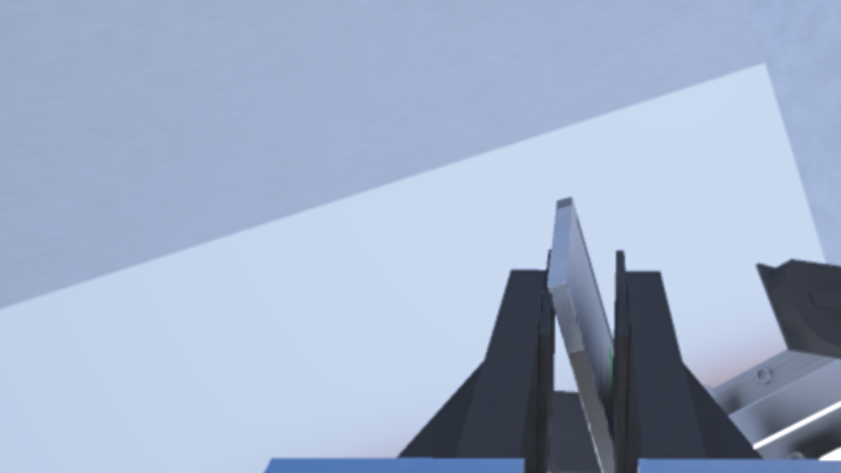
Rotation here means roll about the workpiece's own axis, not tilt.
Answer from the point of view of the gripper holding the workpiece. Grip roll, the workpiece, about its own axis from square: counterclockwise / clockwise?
Counterclockwise
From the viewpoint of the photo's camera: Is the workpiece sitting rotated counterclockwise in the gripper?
Yes
